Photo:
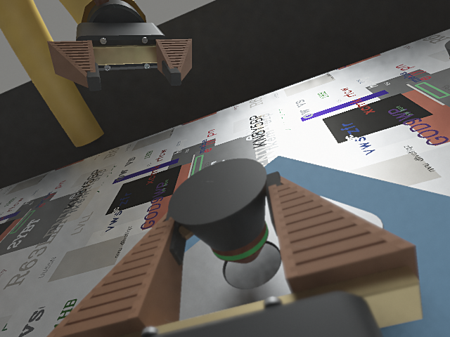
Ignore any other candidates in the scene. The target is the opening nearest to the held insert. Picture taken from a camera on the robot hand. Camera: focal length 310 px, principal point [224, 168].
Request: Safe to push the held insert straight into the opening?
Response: Yes. It's lined up and straight, so slide it straight in.

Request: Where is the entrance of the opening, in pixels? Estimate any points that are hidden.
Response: [251, 262]

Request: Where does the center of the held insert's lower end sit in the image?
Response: [247, 253]

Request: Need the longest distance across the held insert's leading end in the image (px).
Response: 27

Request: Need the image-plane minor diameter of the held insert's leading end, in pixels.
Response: 19

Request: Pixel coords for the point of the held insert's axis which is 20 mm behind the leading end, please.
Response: [233, 223]

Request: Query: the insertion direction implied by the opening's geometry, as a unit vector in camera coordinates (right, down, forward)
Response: [0.36, 0.81, 0.46]

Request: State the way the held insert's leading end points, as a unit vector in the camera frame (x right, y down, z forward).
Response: [0.36, 0.81, 0.46]

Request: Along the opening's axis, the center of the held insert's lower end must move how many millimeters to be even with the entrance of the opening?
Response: 6.9 mm

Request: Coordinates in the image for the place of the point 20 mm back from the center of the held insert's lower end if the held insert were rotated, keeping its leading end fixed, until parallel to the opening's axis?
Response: [233, 223]

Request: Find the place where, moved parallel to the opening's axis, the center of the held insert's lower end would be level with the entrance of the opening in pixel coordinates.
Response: [251, 262]
